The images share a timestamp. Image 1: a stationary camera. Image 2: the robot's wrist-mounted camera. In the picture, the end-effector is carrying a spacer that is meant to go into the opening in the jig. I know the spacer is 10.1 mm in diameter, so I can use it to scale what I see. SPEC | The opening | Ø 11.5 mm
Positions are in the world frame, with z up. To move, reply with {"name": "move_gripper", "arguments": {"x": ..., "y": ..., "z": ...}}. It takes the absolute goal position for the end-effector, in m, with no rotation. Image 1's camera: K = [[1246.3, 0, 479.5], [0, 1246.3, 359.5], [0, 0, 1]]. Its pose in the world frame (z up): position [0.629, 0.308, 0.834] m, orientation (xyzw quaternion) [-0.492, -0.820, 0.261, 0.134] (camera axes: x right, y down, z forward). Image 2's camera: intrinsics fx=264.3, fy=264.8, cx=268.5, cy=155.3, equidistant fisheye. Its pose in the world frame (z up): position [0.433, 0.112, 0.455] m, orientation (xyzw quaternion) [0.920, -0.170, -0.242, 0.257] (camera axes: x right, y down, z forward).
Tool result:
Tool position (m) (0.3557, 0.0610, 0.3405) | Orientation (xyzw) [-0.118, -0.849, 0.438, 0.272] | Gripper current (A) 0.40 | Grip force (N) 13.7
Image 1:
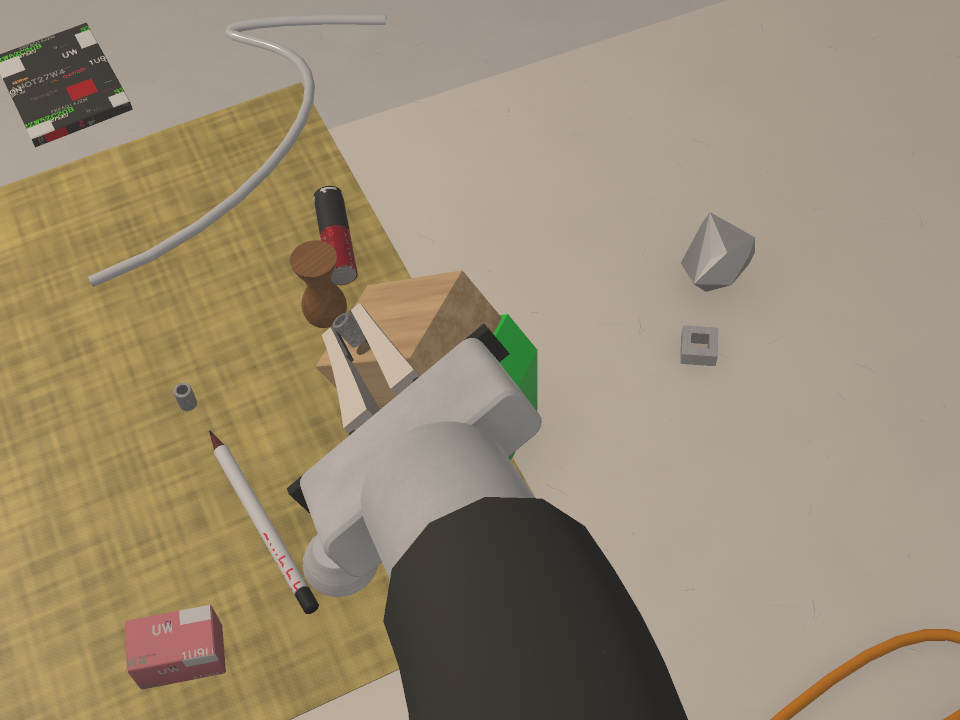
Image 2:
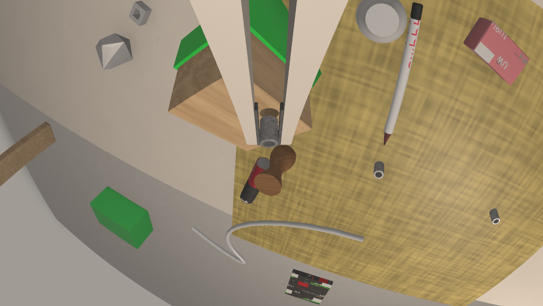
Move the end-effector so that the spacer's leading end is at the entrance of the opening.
{"name": "move_gripper", "arguments": {"x": 0.3527, "y": 0.0621, "z": 0.3319}}
